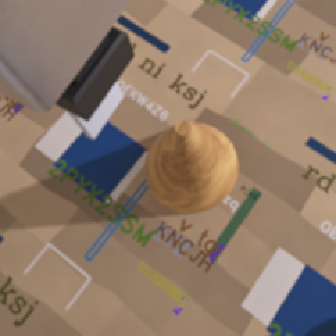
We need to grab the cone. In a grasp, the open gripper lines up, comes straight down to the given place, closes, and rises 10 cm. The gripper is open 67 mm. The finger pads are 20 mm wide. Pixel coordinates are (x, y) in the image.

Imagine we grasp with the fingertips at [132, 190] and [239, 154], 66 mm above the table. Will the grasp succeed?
No.
